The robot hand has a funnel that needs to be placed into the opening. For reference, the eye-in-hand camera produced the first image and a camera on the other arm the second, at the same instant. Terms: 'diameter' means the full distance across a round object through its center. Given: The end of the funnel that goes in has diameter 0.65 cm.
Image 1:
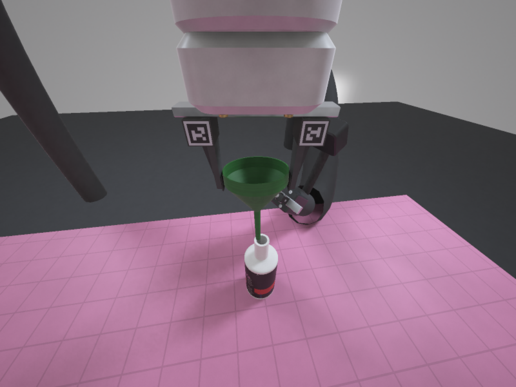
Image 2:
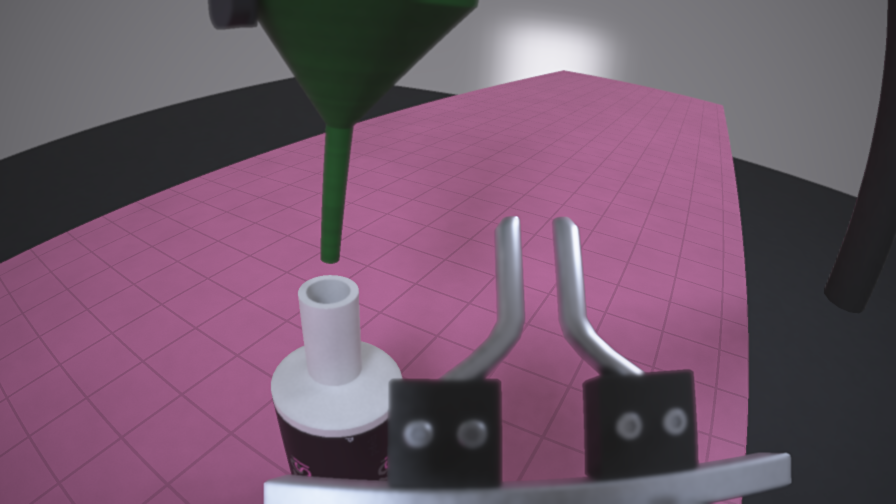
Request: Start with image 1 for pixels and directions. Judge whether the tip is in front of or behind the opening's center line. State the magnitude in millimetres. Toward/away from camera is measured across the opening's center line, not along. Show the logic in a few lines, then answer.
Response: Image 1: tip at (258, 238), opening at (261, 239)
Image 2: tip at (329, 258), opening at (328, 291)
Let g be the gap along the axis, d the offset away from image 1's camera, and s the offset to the right in image 1
s ≈ -3.9 mm
In image 1 it looks 1.3 mm out along the axis: 0.6 g + 0.8 d + 0.01 s = 1.3
In image 2 it looks 8.7 mm out along the axis: 0.84 g - 0.44 d - 0.32 s = 8.7
Solving: g = 7.0 mm, d = -3.6 mm
Final answer: in front, 3.6 mm

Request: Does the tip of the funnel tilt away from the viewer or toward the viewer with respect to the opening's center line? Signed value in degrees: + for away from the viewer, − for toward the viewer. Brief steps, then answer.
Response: If it were straight, the funnel would be seen about 37° from end-on
It's seen about 43° from end-on
Its upper end leans 43 - 37 = 6° away from the viewer, so its tip points toward the viewer
Final answer: -6

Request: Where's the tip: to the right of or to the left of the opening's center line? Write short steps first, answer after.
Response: Tip at (258, 238), opening at (261, 239)
Gap along the axis ≈ 7.0 mm
Pushed straight in, it lands at (258, 242)
Its miss has a component of 3.6 px to the left
Scale that way ≈ 0.93 px/mm
Offset = 3.6 / 0.93 = 3.9 mm
Final answer: left

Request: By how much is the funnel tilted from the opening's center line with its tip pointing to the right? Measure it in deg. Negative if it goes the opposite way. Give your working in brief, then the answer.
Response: Tip at (258, 238)
50 mm back along its center line: (256, 198)
If it were straight, that would be at (258, 202)
The difference has a component of 2.0 px to the left
At about 1.14 px/mm, that's 2.0 / 1.14 = 1.8 mm
Its upper end leans asin(1.8 / 50) = 2° that way, so its tip points to the right
Final answer: 2

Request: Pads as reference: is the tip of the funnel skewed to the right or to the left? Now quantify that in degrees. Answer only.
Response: right, 2°
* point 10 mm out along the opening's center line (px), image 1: (261, 234)
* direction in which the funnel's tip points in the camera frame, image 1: [0.03, 0.84, 0.54]
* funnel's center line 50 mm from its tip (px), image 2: (345, 71)
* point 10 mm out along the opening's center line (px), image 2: (326, 258)
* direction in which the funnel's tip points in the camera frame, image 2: [-0.17, 0.84, 0.51]
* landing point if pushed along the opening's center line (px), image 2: (331, 280)
